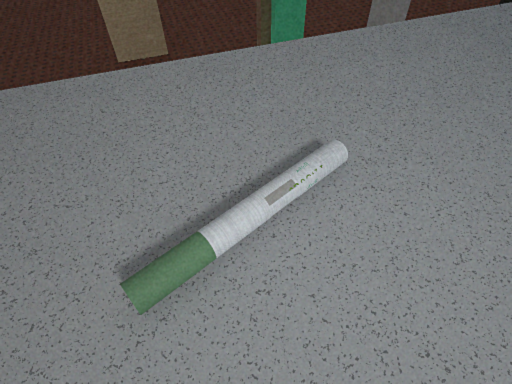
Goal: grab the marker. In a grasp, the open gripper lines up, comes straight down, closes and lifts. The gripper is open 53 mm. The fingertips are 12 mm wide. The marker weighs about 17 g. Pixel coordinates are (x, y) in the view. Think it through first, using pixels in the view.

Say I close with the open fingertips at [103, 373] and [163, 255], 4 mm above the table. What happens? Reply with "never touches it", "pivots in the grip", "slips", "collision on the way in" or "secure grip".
Way in: a finger hits the marker at [171, 248].
Answer: collision on the way in
